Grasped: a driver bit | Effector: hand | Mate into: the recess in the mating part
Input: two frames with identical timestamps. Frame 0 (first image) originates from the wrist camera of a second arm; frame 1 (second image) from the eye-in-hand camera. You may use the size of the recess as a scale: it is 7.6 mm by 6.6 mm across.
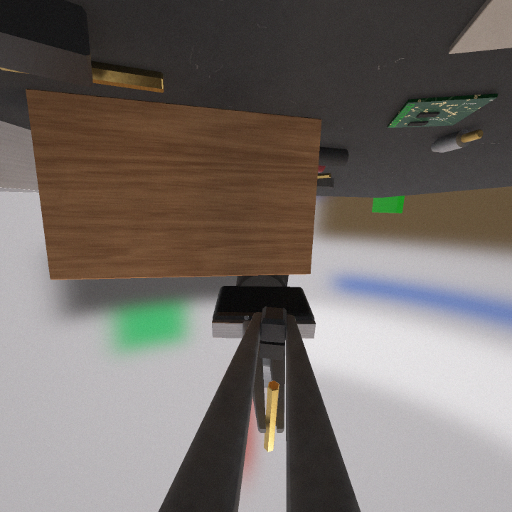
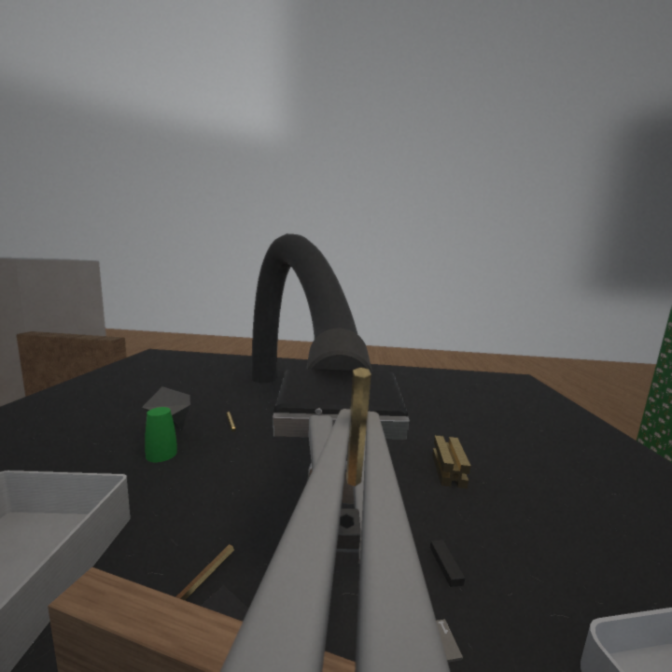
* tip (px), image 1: (273, 385)
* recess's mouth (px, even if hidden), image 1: (272, 350)
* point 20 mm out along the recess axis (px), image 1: (270, 377)
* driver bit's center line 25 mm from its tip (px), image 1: (271, 414)
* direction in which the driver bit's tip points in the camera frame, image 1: [0.03, -0.92, -0.39]
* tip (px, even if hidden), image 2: (353, 480)
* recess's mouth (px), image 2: (346, 520)
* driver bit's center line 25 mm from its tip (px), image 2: (356, 437)
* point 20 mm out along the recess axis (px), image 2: (348, 489)
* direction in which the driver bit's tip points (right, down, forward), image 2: [-0.03, 0.91, 0.41]
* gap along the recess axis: 23.5 mm
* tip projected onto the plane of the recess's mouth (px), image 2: (350, 517)
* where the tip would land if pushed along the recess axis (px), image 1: (275, 352)
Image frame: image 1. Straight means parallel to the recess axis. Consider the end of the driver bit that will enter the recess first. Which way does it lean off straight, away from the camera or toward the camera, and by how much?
Toward the camera, 2°
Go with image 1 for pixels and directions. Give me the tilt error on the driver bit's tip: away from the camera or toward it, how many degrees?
Toward the camera, 2°
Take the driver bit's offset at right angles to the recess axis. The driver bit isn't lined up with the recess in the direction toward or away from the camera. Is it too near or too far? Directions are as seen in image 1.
Too near
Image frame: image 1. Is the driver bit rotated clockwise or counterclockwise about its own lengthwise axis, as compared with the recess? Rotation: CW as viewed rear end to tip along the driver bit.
counterclockwise
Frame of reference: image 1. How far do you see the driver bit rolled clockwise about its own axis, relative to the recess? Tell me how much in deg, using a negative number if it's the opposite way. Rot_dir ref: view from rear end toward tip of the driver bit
-8
